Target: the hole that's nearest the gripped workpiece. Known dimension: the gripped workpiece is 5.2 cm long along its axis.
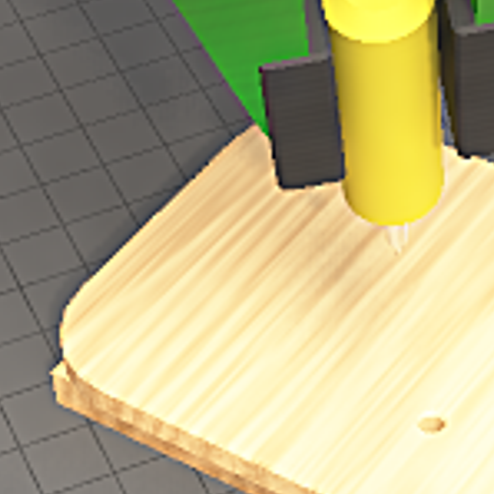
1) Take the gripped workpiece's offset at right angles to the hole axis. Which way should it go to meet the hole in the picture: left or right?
Right

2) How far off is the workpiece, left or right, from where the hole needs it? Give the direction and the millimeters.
3.2 mm left

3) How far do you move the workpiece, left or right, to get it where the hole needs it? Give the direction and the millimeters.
3.2 mm right

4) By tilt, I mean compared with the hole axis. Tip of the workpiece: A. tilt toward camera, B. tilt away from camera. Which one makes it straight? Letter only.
A

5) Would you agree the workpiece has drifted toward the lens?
Yes

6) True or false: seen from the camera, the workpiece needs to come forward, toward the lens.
False

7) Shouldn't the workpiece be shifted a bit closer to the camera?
No
